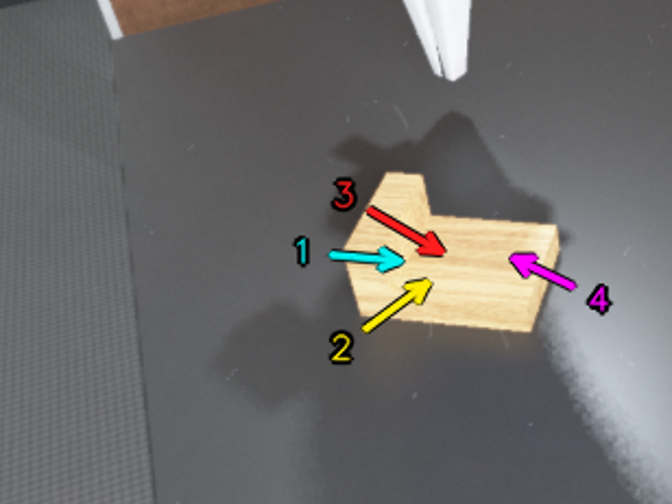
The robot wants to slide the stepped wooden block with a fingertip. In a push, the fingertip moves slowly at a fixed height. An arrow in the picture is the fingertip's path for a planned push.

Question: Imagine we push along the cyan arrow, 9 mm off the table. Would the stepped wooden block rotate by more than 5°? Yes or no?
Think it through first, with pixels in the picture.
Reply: The push goes from (332, 255) to (399, 260).
In the picture, it goes mostly right.
The center of mass is at (441, 259). Projected to the push's height, it's at (442, 265).
The push's line passes through the center of mass.
Pushing right, through the center of mass, slides it with almost no turn.
Answer: No
